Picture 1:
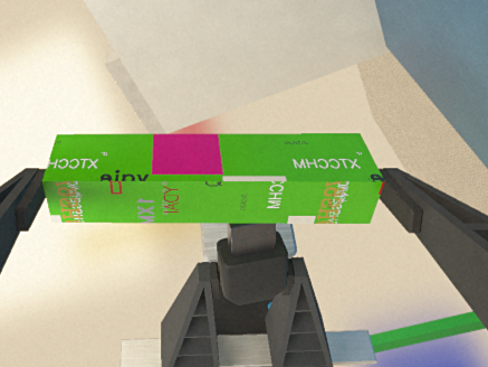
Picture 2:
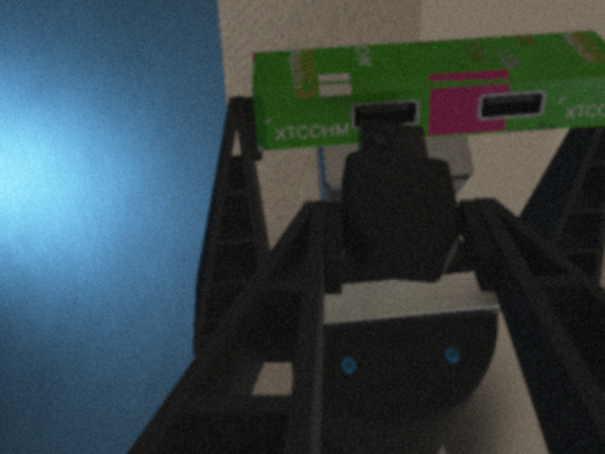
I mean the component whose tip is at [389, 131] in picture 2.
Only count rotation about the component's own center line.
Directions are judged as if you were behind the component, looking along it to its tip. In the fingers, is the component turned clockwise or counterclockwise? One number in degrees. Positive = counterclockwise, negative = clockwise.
-9
